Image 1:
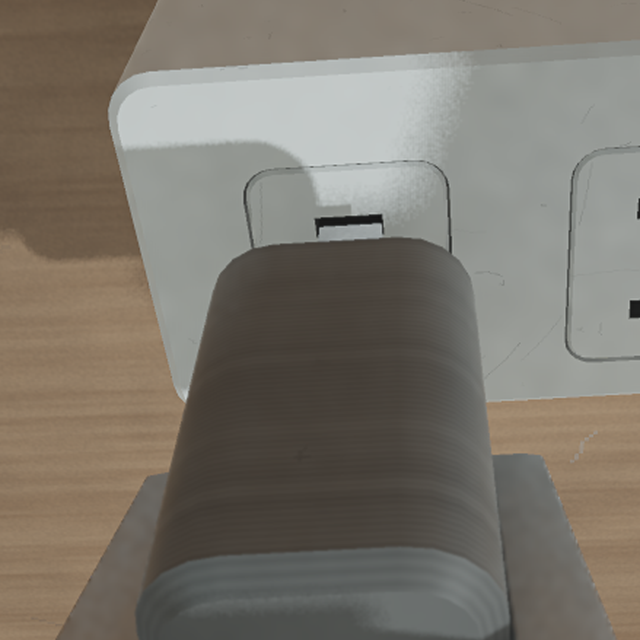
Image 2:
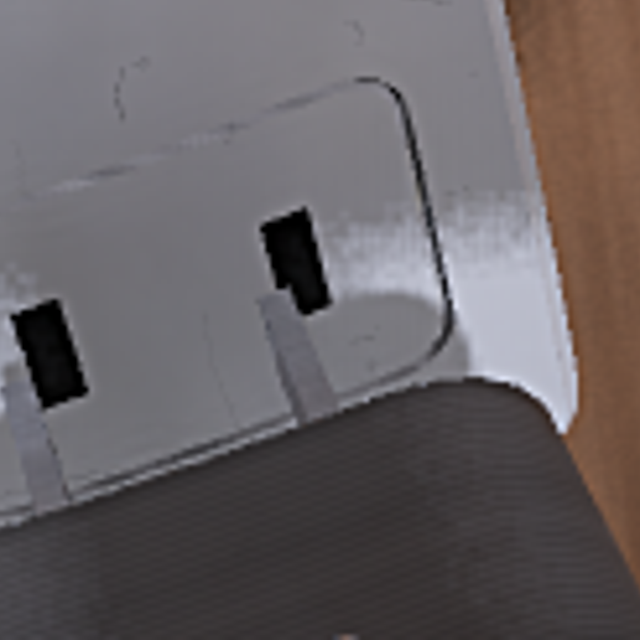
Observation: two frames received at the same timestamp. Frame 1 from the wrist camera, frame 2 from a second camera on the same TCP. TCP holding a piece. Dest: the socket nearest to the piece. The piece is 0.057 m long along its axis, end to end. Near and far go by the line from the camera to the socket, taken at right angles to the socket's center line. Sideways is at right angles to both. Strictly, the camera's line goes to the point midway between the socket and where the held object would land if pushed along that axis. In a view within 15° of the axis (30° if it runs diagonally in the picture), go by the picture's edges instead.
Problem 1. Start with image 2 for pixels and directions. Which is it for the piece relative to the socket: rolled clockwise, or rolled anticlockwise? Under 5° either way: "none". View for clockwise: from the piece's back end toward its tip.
none

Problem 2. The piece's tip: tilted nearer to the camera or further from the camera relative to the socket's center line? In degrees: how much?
0°

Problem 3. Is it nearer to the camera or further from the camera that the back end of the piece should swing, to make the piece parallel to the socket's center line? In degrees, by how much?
0°
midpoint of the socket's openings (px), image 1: (354, 277)
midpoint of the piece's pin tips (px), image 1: (356, 283)
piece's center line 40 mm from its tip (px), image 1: (343, 551)
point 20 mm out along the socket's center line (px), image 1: (350, 386)
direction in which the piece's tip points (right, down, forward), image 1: [-0.01, -0.63, 0.77]
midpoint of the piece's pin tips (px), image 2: (155, 376)
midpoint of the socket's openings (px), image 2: (173, 311)
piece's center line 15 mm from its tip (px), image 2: (231, 587)
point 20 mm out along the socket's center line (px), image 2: (283, 583)
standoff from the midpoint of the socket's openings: 4.5 mm
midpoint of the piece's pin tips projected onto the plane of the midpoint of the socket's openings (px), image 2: (133, 318)
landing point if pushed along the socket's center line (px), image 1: (357, 261)
